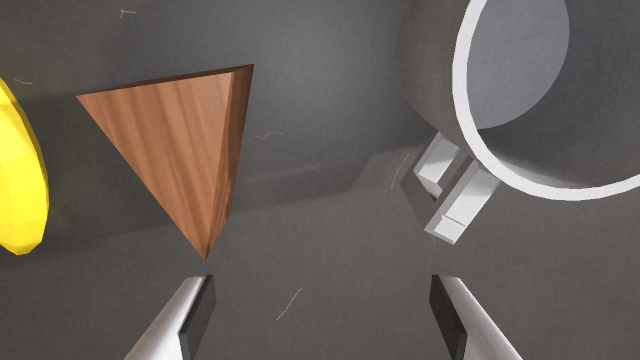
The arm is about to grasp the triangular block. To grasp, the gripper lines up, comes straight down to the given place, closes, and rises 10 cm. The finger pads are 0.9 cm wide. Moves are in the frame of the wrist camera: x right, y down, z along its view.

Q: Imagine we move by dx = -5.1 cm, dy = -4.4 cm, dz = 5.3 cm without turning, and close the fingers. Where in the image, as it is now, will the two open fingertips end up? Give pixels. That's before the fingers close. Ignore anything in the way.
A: [129, 148] and [271, 147]

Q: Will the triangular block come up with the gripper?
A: Yes
